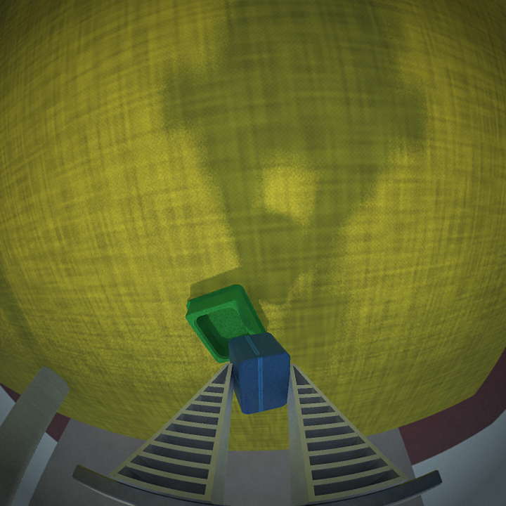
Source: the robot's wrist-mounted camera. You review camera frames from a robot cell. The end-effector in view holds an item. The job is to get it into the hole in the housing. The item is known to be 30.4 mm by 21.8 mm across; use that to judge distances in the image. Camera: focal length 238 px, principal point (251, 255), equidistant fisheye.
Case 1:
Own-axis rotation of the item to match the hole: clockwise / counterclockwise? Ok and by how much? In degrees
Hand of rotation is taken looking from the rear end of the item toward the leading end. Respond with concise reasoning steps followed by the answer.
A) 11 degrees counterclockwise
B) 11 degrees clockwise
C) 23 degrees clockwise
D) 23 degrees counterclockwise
Across its leading end, its midline runs from (230, 364) to (271, 357)
Matched to the hole, that would run from (233, 371) to (270, 351)
So it's rolled about 23° clockwise
Answer: D

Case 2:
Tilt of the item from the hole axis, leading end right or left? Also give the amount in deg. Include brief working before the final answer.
Leading end at (251, 361)
20 mm back along its center line: (264, 385)
If it were straight, that would be at (250, 394)
The difference has a component of 12.9 px right
At about 2.35 px/mm, that's 12.9 / 2.35 = 5.5 mm
Its rear end leans asin(5.5 / 20) = 16° that way, so its leading end points left
Answer: 16 degrees left

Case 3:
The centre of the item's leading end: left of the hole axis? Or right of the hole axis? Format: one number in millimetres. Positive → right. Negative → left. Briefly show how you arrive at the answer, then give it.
Leading end at (251, 361), hole at (226, 335)
Gap along the axis ≈ 15.6 mm
Pushed straight in, it lands at (252, 340)
Its miss has a component of 26.7 px right
Scale that way ≈ 1.86 px/mm
Offset = 26.7 / 1.86 = 14.4 mm
Answer: +14.4

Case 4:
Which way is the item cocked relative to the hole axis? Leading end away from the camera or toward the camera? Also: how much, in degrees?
18 degrees away
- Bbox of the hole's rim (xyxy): [192, 306, 257, 359]
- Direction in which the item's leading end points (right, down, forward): [-0.27, -0.12, 0.96]
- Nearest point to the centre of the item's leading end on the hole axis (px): (222, 356)
